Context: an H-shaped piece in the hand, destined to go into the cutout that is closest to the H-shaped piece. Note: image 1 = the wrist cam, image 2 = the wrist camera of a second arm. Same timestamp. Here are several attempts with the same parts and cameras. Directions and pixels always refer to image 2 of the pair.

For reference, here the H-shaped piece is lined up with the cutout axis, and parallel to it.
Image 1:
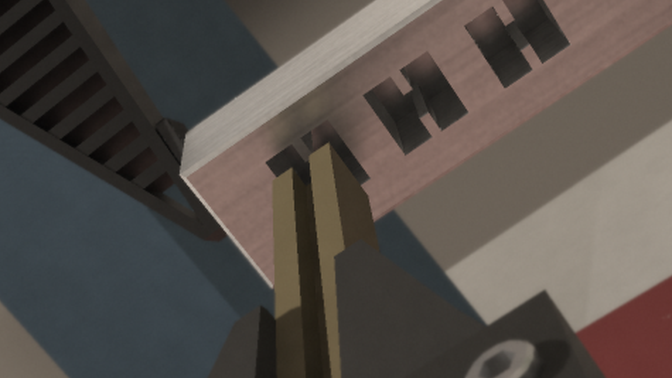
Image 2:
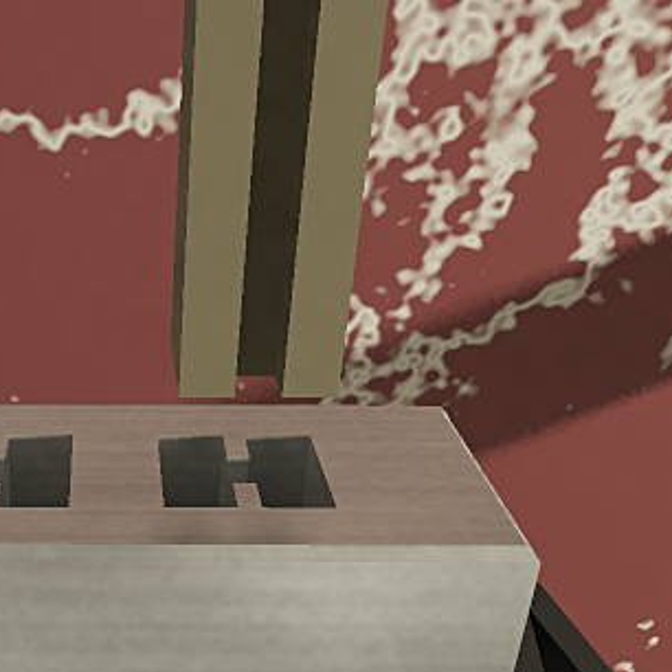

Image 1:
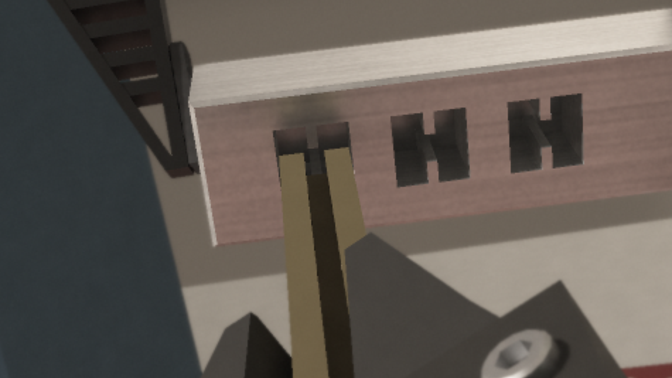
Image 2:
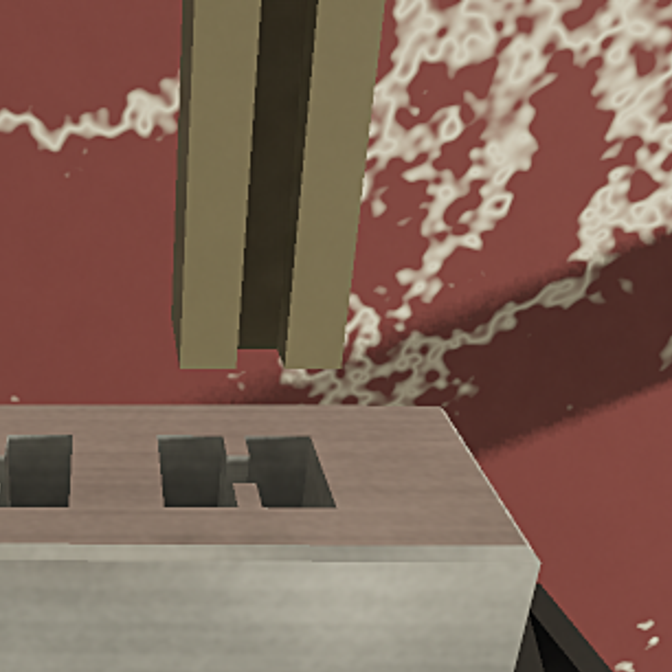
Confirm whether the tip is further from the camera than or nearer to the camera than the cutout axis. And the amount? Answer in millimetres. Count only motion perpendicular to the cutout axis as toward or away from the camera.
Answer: 0.0 mm
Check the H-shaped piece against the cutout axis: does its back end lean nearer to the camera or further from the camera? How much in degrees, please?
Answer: further, 1 degree

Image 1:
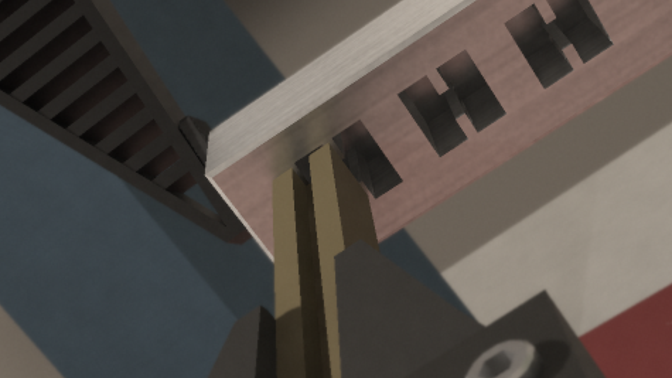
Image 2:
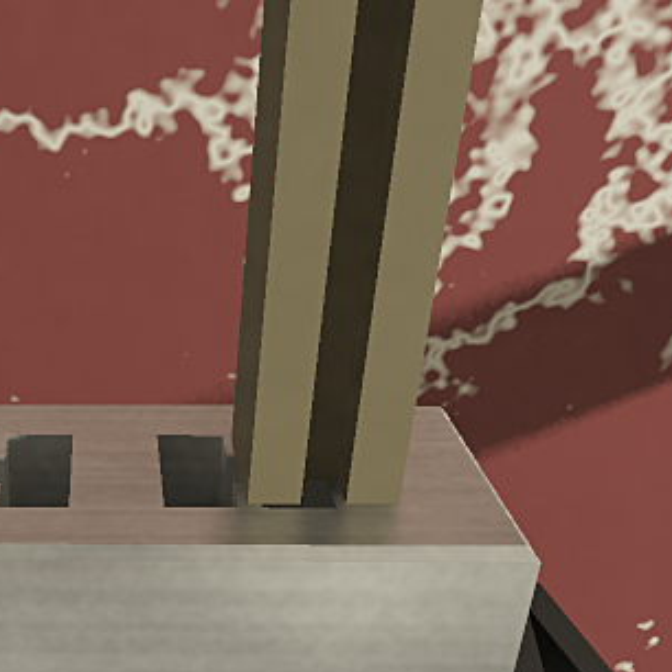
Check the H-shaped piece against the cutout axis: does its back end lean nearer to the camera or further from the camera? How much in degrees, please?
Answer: 0 degrees

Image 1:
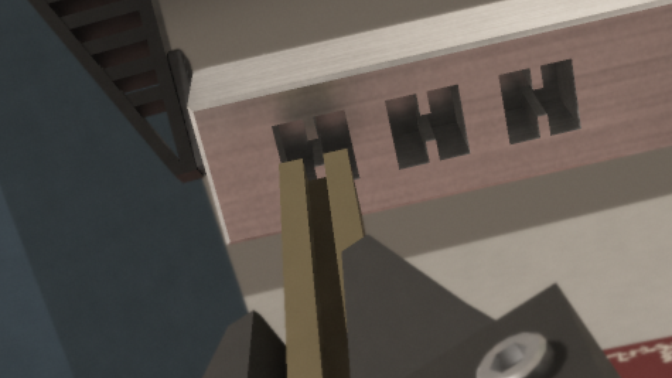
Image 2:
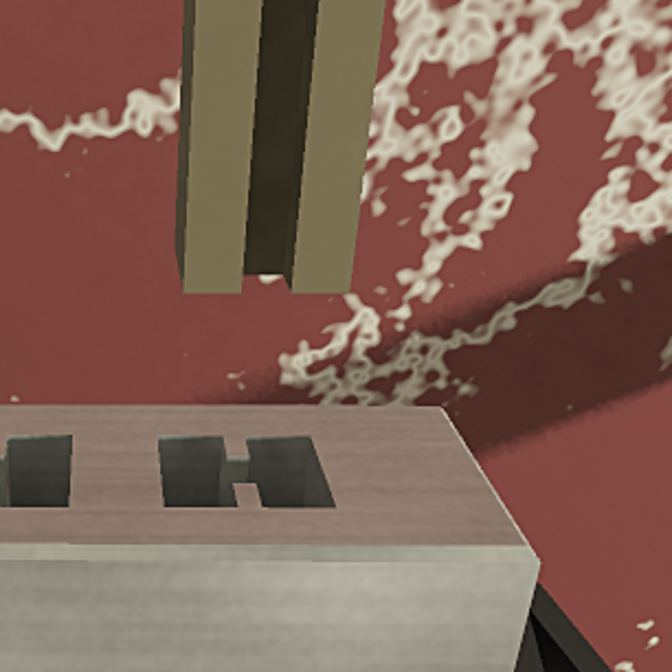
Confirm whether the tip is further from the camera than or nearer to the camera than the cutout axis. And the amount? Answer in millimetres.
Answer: further, 0.5 mm
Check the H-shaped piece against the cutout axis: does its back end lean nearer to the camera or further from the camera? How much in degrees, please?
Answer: 0 degrees
